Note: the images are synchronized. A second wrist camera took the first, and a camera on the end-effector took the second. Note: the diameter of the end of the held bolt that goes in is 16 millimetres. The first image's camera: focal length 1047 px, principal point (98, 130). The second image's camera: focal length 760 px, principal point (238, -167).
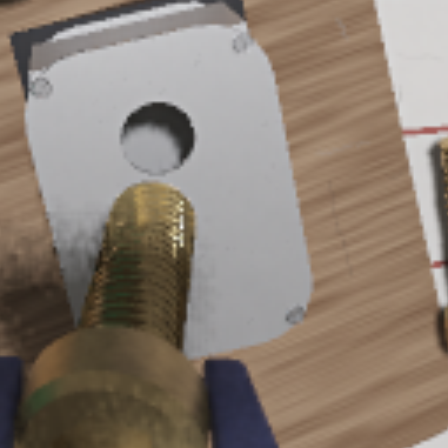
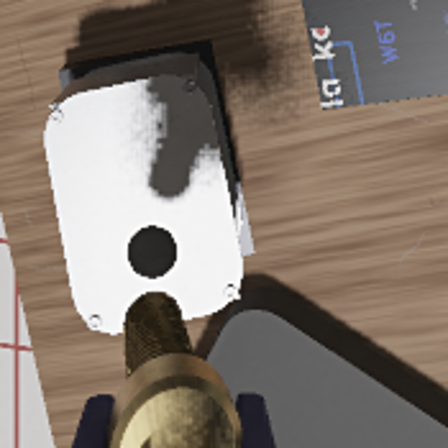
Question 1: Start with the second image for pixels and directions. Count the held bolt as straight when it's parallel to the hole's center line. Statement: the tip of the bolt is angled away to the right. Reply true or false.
false

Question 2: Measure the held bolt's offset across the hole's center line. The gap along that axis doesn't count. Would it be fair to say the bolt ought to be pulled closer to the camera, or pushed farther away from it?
pushed

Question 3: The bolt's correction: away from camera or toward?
Away from the camera.

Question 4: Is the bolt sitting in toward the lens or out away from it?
in

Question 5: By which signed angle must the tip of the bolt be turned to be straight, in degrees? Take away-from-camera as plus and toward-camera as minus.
-11°

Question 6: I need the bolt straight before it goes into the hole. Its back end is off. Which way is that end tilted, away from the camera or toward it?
Toward the camera.

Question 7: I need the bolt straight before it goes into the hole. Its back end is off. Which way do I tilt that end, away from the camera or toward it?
Away from the camera.

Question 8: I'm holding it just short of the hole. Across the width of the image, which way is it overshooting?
To the right.

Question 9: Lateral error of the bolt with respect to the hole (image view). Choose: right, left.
Right
